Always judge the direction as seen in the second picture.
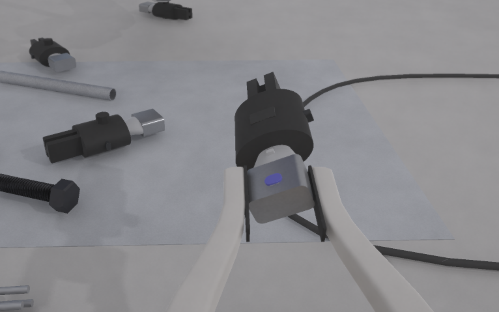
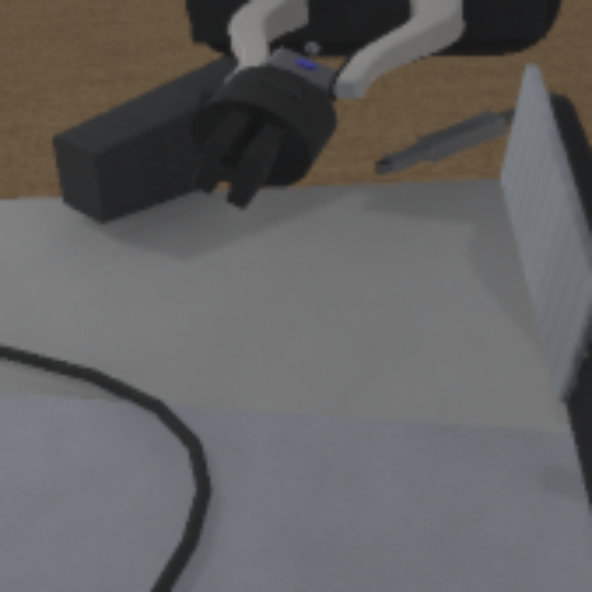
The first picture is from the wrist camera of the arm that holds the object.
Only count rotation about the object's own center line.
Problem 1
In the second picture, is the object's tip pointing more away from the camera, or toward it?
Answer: toward
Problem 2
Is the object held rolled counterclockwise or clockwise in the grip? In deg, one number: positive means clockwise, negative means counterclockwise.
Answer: +24
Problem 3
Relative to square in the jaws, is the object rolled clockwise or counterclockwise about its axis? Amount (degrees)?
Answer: clockwise, 24°
